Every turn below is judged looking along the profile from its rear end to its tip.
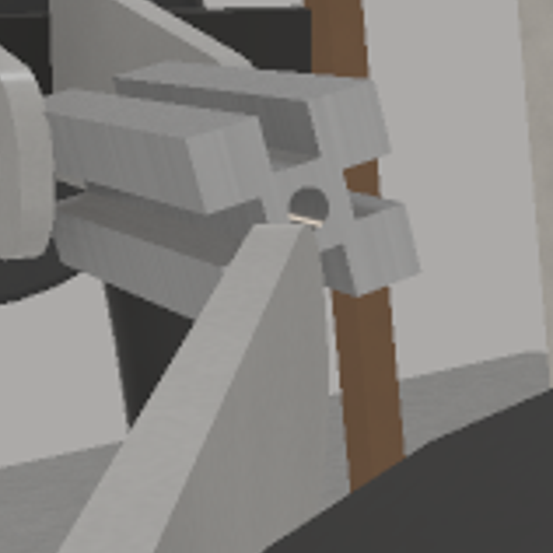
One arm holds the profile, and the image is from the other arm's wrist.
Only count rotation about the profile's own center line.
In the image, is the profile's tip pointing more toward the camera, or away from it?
Toward
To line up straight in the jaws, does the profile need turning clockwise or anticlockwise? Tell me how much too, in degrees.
Anticlockwise, 13 deg
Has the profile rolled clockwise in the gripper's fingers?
Yes
